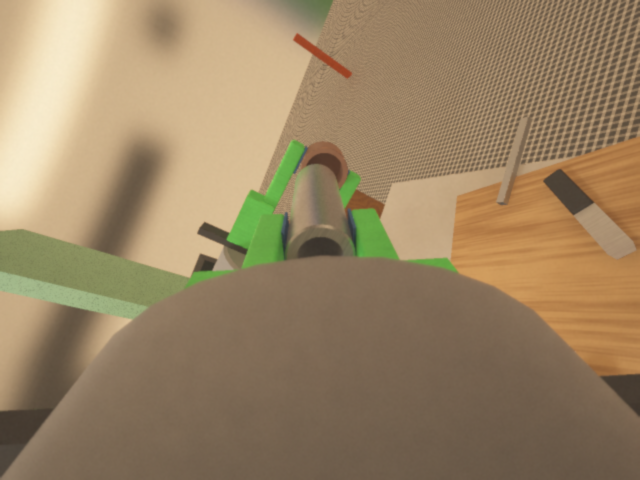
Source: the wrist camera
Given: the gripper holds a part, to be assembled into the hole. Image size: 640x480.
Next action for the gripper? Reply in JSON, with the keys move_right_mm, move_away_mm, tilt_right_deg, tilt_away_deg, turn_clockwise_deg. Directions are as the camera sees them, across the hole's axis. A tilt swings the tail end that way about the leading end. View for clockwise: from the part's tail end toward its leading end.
{"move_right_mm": 5.7, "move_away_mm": -0.8, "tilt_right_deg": 0, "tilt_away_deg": 0, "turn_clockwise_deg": 0}
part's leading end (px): (316, 185)
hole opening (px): (324, 172)
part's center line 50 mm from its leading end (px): (318, 219)
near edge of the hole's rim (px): (322, 152)
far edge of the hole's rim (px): (325, 190)
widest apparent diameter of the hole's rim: 38 px
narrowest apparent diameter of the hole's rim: 37 px
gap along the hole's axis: 23 mm
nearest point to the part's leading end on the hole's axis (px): (325, 182)
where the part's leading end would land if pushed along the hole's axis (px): (315, 174)
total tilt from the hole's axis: 0°
